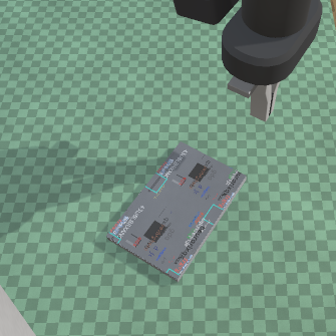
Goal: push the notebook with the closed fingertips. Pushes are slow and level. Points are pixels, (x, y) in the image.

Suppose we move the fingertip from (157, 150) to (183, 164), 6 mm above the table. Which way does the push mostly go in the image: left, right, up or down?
right

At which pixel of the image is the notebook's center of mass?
(179, 206)

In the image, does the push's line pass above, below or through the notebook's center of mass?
Above it

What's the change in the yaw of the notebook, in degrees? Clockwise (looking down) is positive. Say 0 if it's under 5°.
14
